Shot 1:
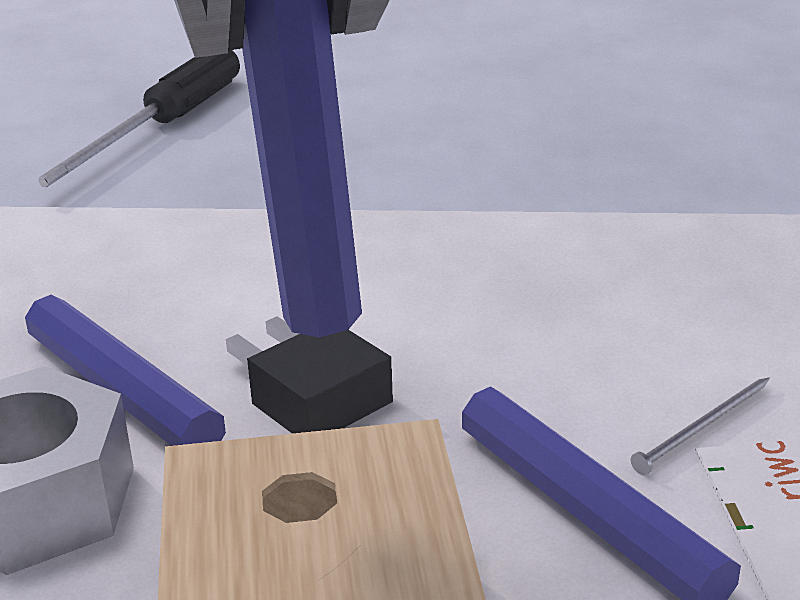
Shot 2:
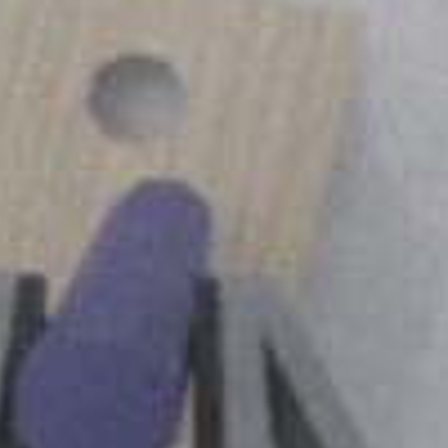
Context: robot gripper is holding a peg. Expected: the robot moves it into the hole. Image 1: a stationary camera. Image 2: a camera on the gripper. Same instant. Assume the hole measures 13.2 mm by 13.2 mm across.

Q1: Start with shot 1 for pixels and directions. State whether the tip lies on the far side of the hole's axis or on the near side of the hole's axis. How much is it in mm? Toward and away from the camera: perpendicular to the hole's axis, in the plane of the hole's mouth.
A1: 8.0 mm to the near side
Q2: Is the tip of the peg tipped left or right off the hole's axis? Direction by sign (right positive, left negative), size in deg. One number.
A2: 3
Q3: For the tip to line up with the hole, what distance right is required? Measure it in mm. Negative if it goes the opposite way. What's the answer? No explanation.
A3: -6.2
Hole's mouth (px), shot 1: (299, 496)
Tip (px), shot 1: (322, 315)
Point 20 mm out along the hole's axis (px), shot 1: (291, 406)
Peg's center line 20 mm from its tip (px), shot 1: (307, 201)
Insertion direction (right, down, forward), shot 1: [0.03, 0.85, 0.52]
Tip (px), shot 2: (161, 226)
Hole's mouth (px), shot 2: (136, 99)
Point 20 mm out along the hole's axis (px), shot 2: (132, 120)
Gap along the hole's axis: 42.6 mm
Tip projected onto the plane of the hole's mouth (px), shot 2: (165, 162)
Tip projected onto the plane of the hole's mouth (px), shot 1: (337, 523)
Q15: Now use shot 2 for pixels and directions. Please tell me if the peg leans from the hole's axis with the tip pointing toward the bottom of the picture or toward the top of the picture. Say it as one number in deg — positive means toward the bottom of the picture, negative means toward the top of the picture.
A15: 1
